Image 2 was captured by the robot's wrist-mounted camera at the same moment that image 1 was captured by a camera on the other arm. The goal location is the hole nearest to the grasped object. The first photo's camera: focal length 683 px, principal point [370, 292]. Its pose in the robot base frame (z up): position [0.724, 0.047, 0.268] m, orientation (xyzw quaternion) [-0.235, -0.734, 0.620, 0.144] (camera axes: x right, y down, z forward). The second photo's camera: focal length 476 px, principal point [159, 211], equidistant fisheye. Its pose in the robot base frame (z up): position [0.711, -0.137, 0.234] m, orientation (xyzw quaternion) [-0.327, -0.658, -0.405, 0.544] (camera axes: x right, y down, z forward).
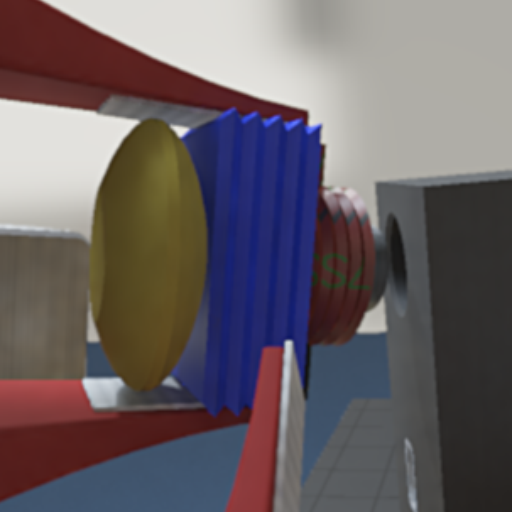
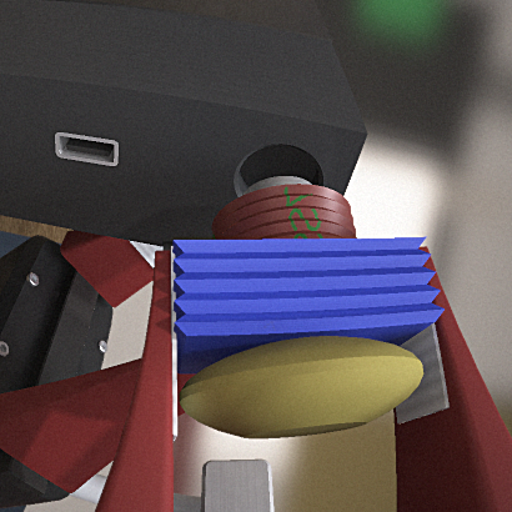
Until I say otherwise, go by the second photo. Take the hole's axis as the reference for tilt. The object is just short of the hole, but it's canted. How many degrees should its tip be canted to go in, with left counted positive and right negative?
-6°

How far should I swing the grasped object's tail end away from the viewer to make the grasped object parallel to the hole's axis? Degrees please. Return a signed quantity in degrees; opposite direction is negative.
-20

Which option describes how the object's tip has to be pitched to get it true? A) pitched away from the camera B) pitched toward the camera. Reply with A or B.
A
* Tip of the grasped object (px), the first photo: [368, 268]
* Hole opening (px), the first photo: [395, 264]
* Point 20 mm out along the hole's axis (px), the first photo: [283, 276]
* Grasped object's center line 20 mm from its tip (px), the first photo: [260, 262]
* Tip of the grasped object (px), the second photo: [278, 198]
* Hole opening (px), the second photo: [278, 182]
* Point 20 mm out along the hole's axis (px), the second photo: [280, 249]
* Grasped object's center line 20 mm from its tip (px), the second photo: [291, 291]
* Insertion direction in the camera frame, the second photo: [0.18, -0.63, 0.75]
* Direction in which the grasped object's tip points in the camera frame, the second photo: [0.00, -0.85, 0.52]
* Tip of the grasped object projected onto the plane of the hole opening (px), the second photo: [277, 183]
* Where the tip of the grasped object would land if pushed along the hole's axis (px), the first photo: [395, 265]
